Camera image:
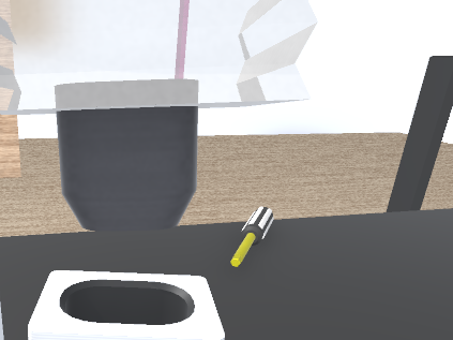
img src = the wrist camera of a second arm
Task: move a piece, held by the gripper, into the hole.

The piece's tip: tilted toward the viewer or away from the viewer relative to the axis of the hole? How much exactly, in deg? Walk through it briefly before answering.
If it were straight, the piece would be seen about 72° from end-on
It's seen about 77° from end-on
Its back end leans 77 - 72 = 5° away from the viewer, so its tip points toward the viewer
So: 5° toward
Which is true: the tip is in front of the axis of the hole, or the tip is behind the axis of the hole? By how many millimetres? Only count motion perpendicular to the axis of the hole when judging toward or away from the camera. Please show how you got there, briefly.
Tip at [129, 223], hole at [126, 300]
Gap along the axis ≈ 12.0 mm
Pushed straight in, it lands at [126, 300]
Its miss has a component of 0.1 px toward the viewer
Scale that way ≈ 3.12 px/mm
Offset = 0.1 / 3.12 = 0.0 mm
So: 0.0 mm
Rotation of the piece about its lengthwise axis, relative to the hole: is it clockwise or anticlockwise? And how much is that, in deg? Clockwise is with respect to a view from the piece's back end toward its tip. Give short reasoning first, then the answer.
Across its tip, its midline runs from [81, 224] to [178, 222]
Matched to the hole, that would run from [81, 224] to [178, 222]
So it's rolled about 0°
So: 0°
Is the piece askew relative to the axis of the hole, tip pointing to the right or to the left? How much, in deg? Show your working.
Tip at [129, 223]
20 mm back along its center line: [125, 68]
If it were straight, that would be at [135, 68]
The difference has a component of 10.2 px to the left
At about 8.01 px/mm, that's 10.2 / 8.01 = 1.3 mm
Its back end leans asin(1.3 / 20) = 4° that way, so its tip points to the right
So: 4° right
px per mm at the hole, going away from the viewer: 3.1
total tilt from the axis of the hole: 6°
